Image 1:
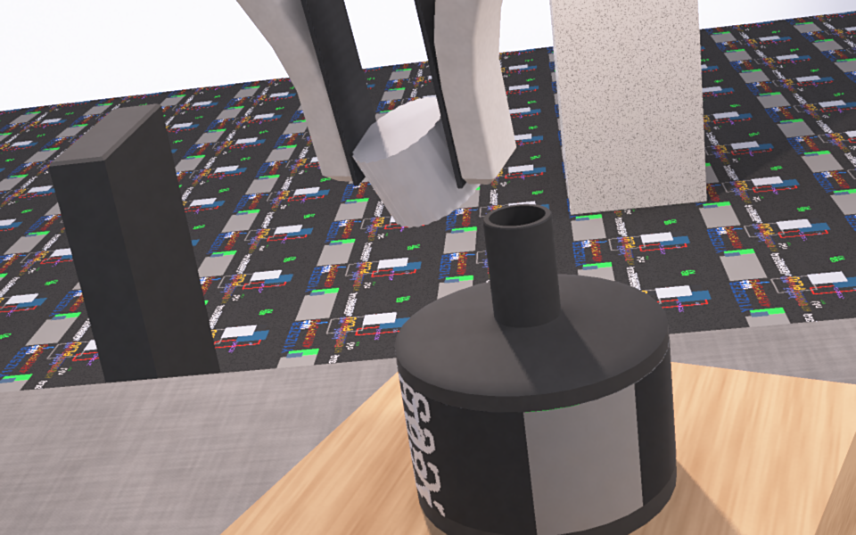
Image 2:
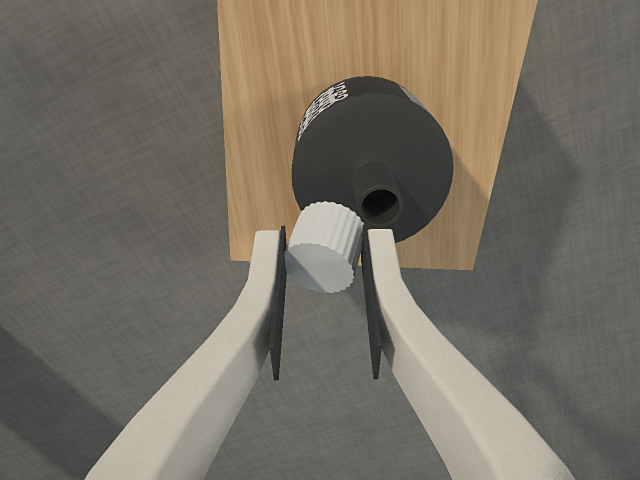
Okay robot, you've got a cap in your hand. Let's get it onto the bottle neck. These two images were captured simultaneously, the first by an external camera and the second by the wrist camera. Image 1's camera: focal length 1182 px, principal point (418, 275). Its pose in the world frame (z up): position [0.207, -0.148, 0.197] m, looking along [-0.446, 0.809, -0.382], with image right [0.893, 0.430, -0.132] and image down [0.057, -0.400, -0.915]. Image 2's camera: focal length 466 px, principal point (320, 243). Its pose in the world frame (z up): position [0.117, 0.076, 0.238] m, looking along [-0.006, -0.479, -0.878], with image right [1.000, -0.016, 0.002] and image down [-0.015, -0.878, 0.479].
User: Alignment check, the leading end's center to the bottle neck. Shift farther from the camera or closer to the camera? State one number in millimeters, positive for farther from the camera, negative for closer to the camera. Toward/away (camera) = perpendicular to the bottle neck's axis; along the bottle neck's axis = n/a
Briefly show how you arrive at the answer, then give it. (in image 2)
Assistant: Image 2: leading end at (331, 227), bottle neck at (380, 207)
Image 1: leading end at (438, 193), bottle neck at (517, 215)
Let g be the gap along the axis, d the offset away from image 2's camera, and s the offset to the right in image 2
s ≈ -13.1 mm
In image 2 it looks 1.7 mm out along the axis: 0.43 g + 0.9 d + 0.11 s = 1.7
In image 1 it looks 5.2 mm out along the axis: 0.94 g - 0.33 d - 0.08 s = 5.2
Solving: g = 4.8 mm, d = 1.2 mm
Final answer: -1.2
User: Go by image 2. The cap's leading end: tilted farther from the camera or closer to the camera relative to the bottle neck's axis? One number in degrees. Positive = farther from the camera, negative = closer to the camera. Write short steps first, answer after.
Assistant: Leading end at (331, 227)
10 mm back along its center line: (321, 256)
If it were straight, that would be at (332, 246)
The difference has a component of 9.5 px farther from the camera
At about 3.67 px/mm, that's 9.5 / 3.67 = 2.6 mm
Its back end leans asin(2.6 / 10) = 15° that way, so its leading end points closer to the camera
Final answer: -15
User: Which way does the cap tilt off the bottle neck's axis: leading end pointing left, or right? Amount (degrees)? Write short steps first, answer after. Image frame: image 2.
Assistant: Leading end at (331, 227)
10 mm back along its center line: (321, 256)
If it were straight, that would be at (332, 246)
The difference has a component of 13.0 px left
At about 4.2 px/mm, that's 13.0 / 4.2 = 3.1 mm
Its back end leans asin(3.1 / 10) = 18° that way, so its leading end points right
Final answer: right, 18 degrees
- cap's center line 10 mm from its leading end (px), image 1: (409, 148)
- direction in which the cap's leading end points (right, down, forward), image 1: [0.49, 0.73, 0.48]
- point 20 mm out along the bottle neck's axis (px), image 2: (390, 244)
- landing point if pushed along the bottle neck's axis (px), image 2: (331, 219)
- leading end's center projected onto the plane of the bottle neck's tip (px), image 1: (441, 220)
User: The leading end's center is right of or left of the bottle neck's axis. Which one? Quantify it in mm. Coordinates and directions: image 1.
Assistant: left, 13.0 mm
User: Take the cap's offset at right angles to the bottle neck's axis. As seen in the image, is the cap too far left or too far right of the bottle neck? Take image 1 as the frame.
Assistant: Too far left
